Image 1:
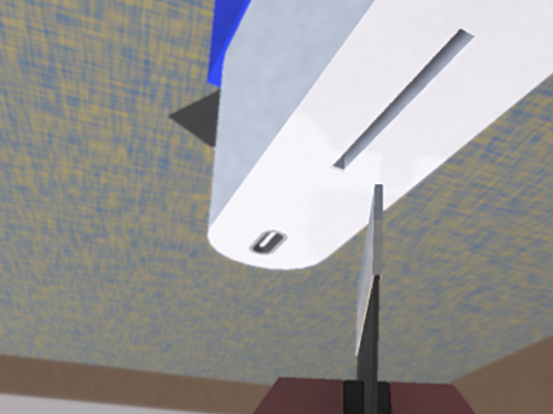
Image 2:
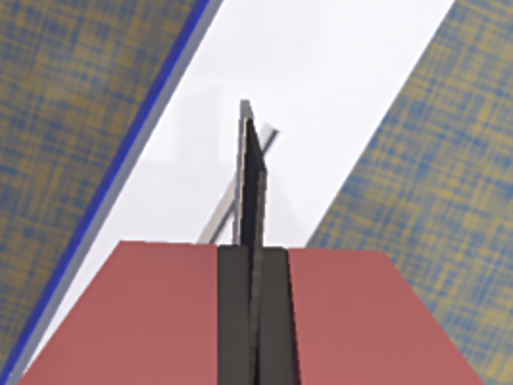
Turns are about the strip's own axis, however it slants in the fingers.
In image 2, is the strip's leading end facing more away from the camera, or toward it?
Away
